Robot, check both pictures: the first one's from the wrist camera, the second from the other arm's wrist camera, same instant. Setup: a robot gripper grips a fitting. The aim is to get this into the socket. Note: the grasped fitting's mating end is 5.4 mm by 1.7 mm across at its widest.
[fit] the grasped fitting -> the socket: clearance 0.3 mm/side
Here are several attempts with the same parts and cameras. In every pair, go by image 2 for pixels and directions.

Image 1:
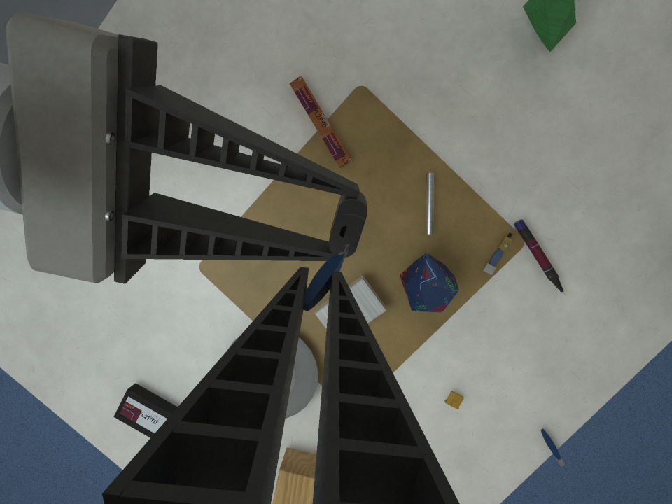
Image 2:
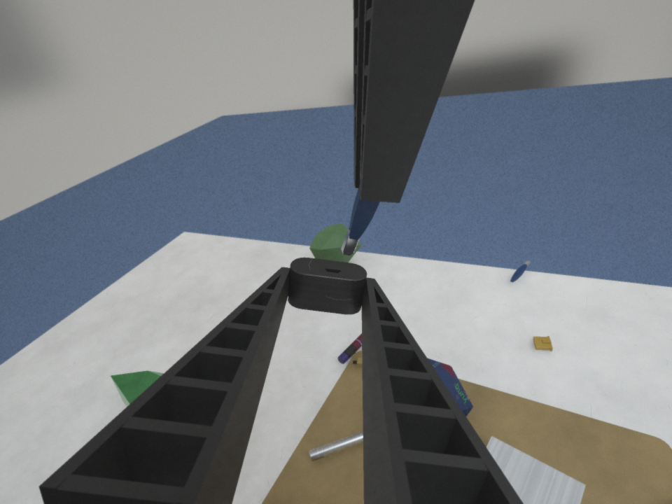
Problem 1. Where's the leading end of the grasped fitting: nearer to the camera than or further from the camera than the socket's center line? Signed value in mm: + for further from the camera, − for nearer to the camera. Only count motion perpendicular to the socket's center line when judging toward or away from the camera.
4
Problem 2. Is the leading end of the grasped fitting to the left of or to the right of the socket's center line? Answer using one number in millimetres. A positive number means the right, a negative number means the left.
4
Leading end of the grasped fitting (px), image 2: (346, 254)
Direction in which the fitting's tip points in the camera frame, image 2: [-0.24, 0.70, 0.68]

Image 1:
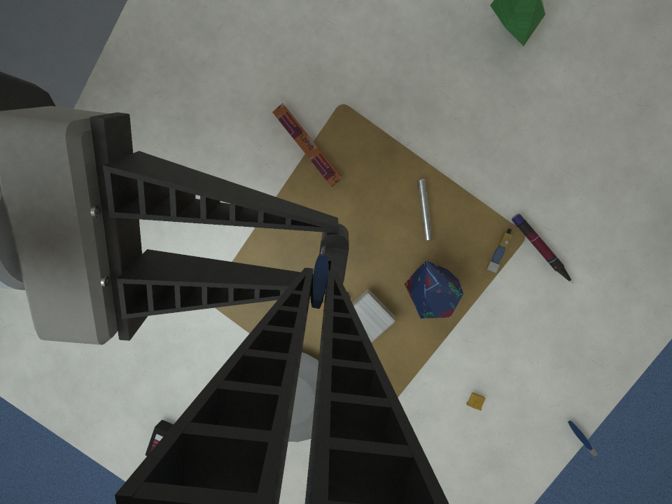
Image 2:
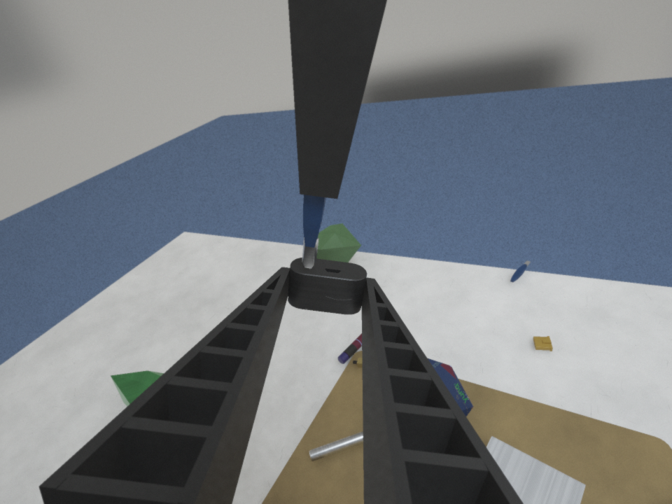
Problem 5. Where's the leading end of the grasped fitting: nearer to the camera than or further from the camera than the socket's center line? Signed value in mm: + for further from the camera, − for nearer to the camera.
-3
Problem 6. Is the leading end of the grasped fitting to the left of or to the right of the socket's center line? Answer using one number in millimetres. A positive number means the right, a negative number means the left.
-9
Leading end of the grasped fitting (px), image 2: (308, 267)
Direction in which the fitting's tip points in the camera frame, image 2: [-0.12, 0.88, 0.45]
